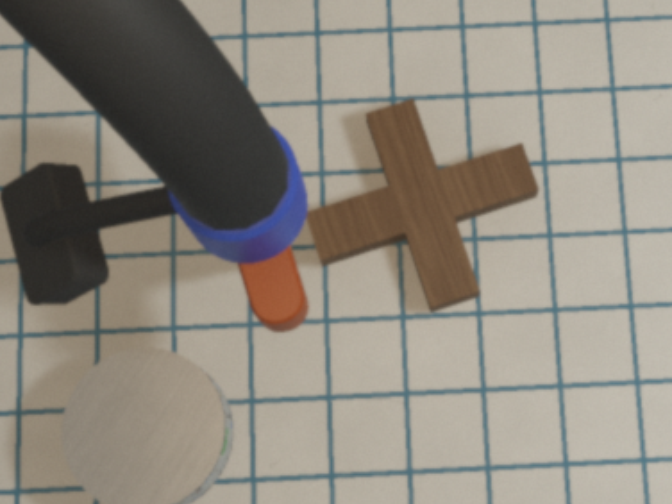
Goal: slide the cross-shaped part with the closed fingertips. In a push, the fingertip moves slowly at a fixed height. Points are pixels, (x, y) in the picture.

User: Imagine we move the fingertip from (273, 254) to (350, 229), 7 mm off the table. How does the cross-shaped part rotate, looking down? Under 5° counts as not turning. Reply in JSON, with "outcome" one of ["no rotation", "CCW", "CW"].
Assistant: {"outcome": "no rotation"}
